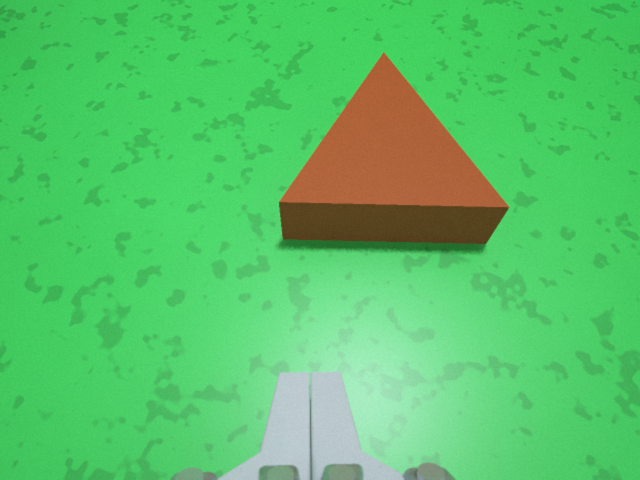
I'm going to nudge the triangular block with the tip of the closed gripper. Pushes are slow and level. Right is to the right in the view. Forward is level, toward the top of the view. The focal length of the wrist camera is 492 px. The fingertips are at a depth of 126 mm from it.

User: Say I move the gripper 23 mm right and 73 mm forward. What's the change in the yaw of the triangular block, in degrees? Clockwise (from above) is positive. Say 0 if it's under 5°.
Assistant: 0

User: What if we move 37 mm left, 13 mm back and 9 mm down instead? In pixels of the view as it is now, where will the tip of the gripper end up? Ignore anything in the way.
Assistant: (165, 474)

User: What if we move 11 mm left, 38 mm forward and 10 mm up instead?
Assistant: (271, 266)
